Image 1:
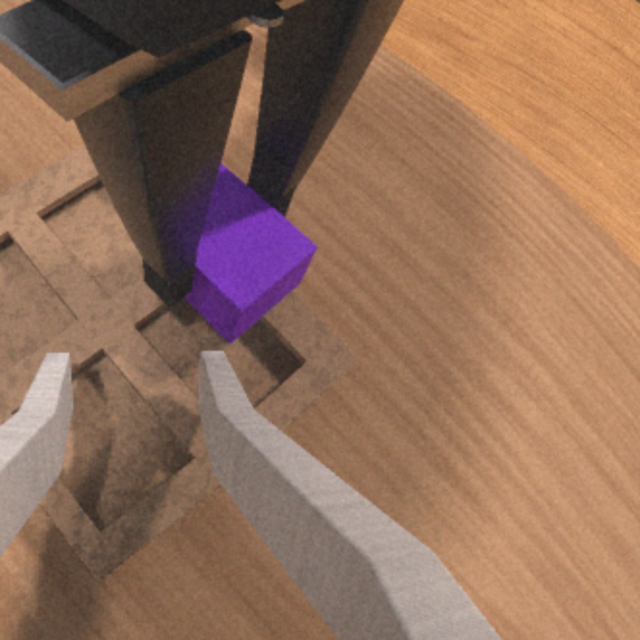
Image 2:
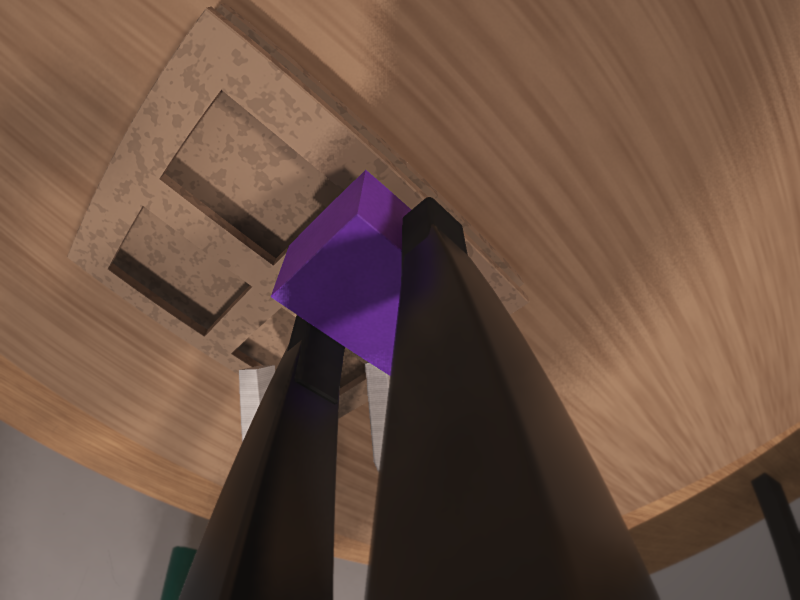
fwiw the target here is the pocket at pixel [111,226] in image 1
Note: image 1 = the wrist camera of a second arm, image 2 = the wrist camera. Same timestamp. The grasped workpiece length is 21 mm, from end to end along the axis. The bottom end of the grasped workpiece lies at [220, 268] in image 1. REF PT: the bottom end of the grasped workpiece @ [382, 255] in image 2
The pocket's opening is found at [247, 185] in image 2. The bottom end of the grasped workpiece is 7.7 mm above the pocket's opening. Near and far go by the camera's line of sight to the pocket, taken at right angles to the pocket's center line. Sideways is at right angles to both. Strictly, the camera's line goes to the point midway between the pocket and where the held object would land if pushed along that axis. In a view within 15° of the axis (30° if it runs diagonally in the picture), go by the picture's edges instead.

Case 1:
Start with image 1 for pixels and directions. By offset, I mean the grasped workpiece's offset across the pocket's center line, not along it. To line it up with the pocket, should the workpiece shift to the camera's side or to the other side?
the other side

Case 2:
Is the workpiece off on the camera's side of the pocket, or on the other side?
the camera's side
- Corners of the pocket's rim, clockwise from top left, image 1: [35, 212], [112, 166], [190, 242], [109, 298]
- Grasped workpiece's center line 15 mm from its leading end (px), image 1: [226, 241]
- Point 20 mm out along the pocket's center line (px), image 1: [107, 189]
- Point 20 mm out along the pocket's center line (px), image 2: [222, 224]
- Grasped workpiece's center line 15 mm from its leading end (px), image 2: [379, 292]
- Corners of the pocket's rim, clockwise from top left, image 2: [221, 89], [347, 194], [273, 265], [159, 178]
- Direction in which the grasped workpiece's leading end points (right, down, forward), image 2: [0.01, -0.64, 0.77]
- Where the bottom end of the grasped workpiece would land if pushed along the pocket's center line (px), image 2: [383, 239]
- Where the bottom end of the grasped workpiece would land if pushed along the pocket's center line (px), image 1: [217, 281]

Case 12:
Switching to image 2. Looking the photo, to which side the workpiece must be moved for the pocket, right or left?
Left

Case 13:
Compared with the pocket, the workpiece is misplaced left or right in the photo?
Right
